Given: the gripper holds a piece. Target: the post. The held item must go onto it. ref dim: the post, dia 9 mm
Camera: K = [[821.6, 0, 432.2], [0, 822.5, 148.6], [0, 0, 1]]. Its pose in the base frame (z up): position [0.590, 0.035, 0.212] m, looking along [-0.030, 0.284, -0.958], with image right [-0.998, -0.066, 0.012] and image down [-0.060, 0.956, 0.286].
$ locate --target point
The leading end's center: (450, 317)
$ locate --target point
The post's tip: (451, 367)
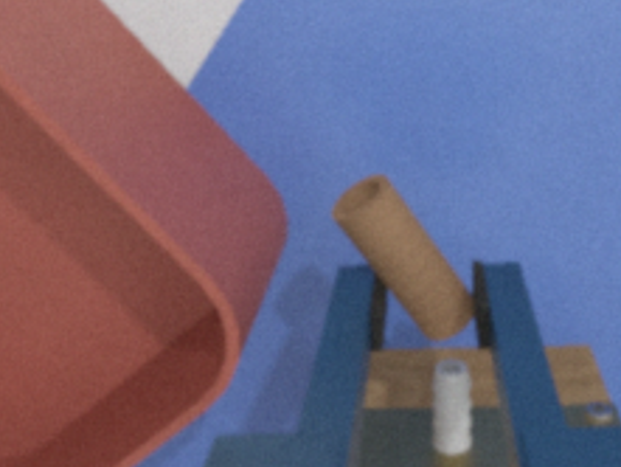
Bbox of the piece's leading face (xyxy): [423, 293, 477, 342]
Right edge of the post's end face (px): (466, 367)
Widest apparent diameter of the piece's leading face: 62 px
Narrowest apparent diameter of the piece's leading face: 36 px
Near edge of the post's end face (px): (451, 376)
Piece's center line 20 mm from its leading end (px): (402, 253)
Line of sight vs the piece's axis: 55 degrees
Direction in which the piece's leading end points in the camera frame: [0.51, 0.75, 0.42]
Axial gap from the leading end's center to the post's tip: 14 mm
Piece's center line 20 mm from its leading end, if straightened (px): (449, 232)
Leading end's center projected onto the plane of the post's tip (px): (450, 372)

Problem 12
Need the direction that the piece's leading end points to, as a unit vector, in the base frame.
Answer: [-0.57, 0.80, -0.18]

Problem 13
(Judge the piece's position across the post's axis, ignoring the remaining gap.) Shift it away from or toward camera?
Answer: Away

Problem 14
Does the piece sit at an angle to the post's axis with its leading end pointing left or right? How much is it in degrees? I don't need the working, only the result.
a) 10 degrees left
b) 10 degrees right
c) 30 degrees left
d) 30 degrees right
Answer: d

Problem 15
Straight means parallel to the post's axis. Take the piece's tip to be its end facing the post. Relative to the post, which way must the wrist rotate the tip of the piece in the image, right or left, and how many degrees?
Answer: Left, 30 degrees

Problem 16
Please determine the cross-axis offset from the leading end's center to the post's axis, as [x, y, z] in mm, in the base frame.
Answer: [-0.2, 0.0, -2.2]

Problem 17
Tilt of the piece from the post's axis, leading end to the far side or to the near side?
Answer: Far side

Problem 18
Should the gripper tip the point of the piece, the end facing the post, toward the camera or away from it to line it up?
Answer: Toward the camera

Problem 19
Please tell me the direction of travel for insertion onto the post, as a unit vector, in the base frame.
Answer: [-0.08, 1.00, 0.00]
